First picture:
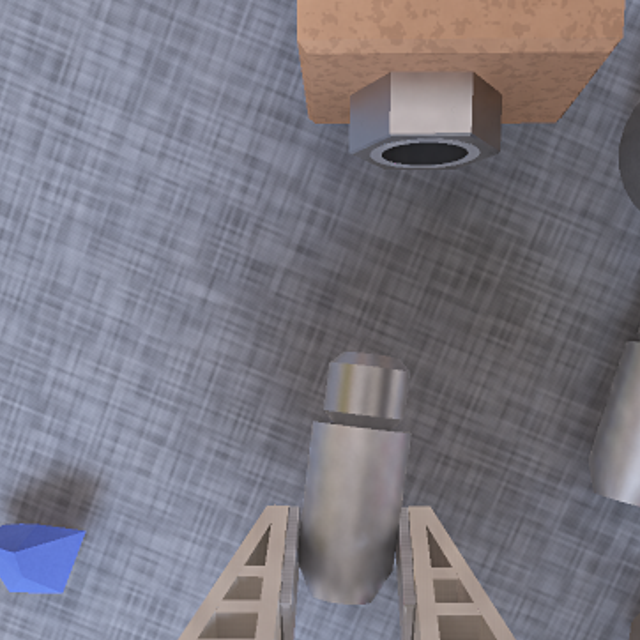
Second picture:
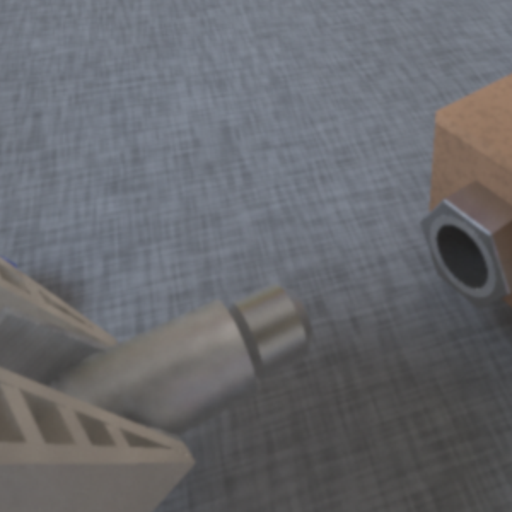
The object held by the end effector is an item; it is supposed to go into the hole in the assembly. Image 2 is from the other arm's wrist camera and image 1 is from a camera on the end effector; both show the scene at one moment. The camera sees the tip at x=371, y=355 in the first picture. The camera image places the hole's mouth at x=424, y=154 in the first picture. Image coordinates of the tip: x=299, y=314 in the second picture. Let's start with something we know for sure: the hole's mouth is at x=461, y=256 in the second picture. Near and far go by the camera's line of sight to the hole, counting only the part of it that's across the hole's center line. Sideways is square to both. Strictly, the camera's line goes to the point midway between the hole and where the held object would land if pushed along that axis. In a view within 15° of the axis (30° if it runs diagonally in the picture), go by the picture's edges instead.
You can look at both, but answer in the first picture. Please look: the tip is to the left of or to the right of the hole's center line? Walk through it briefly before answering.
Tip at x=371, y=355, hole at x=424, y=154
Gap along the axis ≈ 37.7 mm
Pushed straight in, it lands at x=374, y=153
Its miss has a component of 50.7 px to the left
Scale that way ≈ 5.29 px/mm
Offset = 50.7 / 5.29 = 9.6 mm
Answer: Left

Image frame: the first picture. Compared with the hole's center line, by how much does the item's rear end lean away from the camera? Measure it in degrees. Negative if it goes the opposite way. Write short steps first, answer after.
If it were straight, the item would be seen about 88° from end-on
It's seen about 87° from end-on
Its rear end leans 88 - 87 = 1° nearer to the camera, so its tip points further from the camera
Answer: -1

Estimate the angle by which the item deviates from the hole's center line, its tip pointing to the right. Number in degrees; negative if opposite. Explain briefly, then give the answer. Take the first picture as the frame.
Tip at x=371, y=355
30 mm back along its center line: x=352, y=506
If it were straight, that would be at x=369, y=507
The difference has a component of 17.3 px to the left
At about 4.98 px/mm, that's 17.3 / 4.98 = 3.5 mm
Its rear end leans asin(3.5 / 30) = 7° that way, so its tip points to the right
Answer: 7

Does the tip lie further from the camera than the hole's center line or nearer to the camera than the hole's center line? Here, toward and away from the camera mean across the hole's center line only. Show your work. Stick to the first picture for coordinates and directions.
The first picture: tip at x=371, y=355, hole at x=424, y=154
The second picture: tip at x=299, y=314, hole at x=461, y=256
Let g be the gap along the axis, d the offset away from the first picture's camera, and s the offset to the right in the first picture
s ≈ -9.6 mm
In the first picture it looks 36.1 mm out along the axis: 0.97 g + 0.25 d + 0.01 s = 36.1
In the second picture it looks -8.7 mm across the axis (down is positive): 0.56 d + 0.83 s = -8.7
Solving: g = 37.7 mm, d = -1.3 mm
Answer: Nearer
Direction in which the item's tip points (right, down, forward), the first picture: [0.12, -0.98, -0.14]
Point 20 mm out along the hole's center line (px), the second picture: x=395, y=301
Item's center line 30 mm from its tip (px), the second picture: x=152, y=387
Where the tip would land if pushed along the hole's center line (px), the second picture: x=432, y=230
